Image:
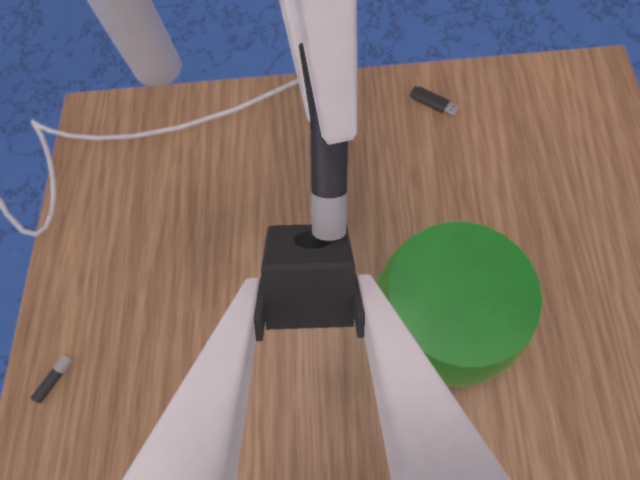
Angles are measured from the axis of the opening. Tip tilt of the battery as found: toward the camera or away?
As found, the tip is tilted 3° away from the camera.

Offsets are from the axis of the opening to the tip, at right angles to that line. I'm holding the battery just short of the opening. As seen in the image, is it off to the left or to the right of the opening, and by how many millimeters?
To the right, 4.8 mm

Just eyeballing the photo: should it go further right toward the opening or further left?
It should go further left.
